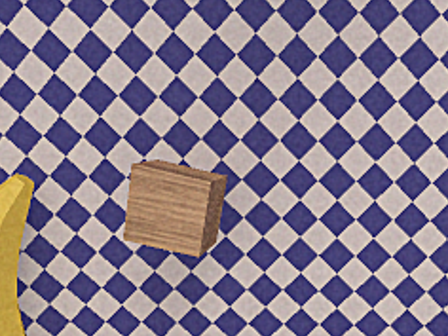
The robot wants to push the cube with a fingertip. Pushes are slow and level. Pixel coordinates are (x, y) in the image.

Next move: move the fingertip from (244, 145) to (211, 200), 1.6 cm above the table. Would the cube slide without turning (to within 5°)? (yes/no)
no
